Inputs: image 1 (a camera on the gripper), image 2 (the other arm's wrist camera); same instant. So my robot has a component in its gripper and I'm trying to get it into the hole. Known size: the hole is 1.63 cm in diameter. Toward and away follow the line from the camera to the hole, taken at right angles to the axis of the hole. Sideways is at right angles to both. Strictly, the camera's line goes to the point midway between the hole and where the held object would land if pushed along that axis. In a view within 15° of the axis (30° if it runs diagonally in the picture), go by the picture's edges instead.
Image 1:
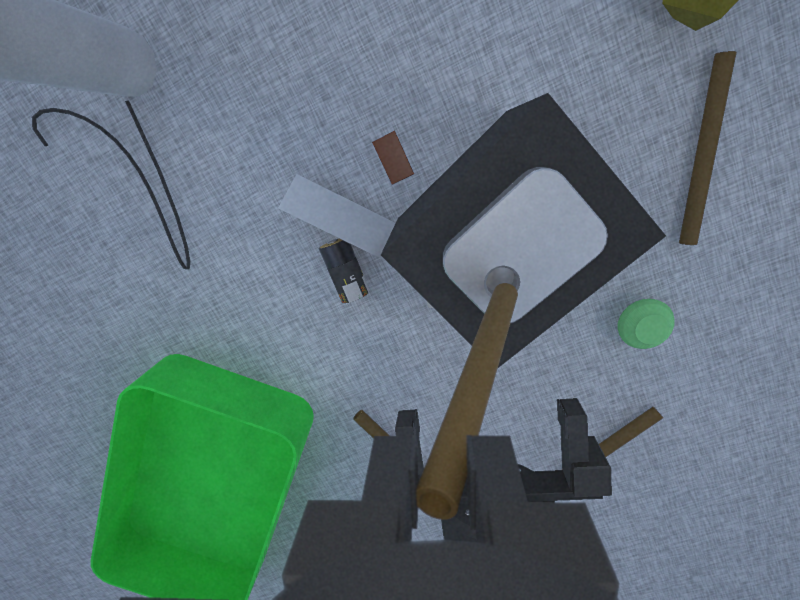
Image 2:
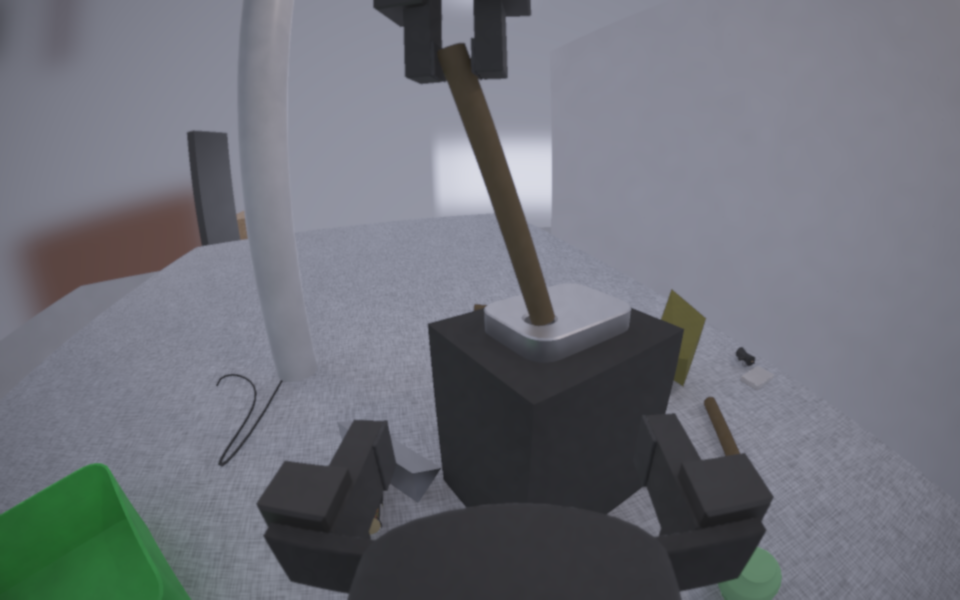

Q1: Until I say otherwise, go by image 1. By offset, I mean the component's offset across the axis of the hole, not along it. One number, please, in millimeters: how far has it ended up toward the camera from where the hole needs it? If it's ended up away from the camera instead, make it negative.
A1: -5.6 mm
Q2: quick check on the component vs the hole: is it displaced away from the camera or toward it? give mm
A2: away from the camera, 5.6 mm
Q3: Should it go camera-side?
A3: Yes.
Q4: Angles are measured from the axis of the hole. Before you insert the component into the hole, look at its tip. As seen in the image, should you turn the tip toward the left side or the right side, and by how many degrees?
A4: The left side, 18 degrees
